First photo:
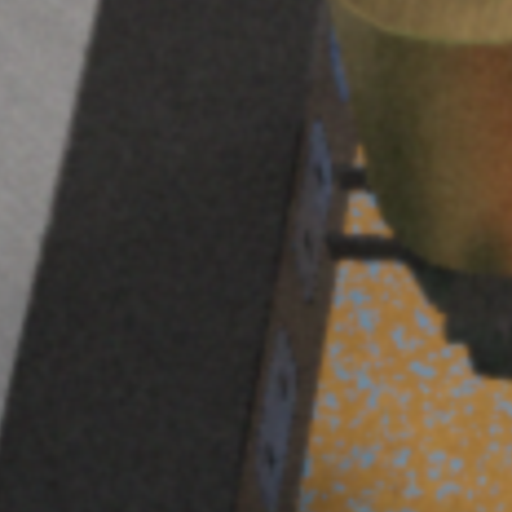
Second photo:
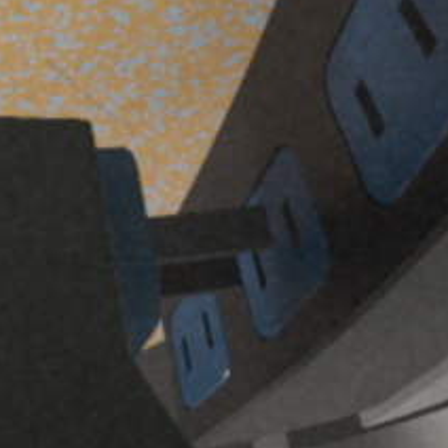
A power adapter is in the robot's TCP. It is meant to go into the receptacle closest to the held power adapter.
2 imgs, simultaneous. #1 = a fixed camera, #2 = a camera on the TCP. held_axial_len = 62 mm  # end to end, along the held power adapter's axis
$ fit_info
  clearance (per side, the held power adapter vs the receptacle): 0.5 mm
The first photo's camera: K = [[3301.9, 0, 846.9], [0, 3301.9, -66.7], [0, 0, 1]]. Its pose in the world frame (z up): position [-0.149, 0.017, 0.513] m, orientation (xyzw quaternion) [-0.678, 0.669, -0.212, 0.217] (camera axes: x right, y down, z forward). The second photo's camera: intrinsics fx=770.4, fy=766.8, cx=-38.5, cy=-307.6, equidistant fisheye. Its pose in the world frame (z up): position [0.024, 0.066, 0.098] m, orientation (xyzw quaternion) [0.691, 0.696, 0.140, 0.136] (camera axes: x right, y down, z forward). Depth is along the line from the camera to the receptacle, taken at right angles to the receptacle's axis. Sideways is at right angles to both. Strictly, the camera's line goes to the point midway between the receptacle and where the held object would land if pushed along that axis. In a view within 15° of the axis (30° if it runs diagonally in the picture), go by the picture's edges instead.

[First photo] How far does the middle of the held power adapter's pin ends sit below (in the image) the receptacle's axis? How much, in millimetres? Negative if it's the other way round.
0.2
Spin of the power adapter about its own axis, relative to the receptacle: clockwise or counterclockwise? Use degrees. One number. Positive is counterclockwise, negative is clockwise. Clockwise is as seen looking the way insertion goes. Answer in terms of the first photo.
0
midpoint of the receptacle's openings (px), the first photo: [314, 209]
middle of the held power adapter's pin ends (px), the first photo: [333, 211]
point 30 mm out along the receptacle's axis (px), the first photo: [500, 218]
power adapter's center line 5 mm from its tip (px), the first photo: [364, 213]
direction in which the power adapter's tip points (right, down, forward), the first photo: [-1.00, -0.05, 0.04]
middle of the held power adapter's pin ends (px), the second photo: [252, 248]
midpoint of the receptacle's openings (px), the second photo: [274, 247]
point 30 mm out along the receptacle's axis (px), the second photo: [46, 269]
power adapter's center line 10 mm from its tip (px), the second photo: [179, 258]
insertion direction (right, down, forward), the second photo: [1.00, 0.05, 0.02]
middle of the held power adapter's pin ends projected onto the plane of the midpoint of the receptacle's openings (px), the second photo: [273, 245]
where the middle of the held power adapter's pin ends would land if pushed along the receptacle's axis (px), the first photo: [314, 210]
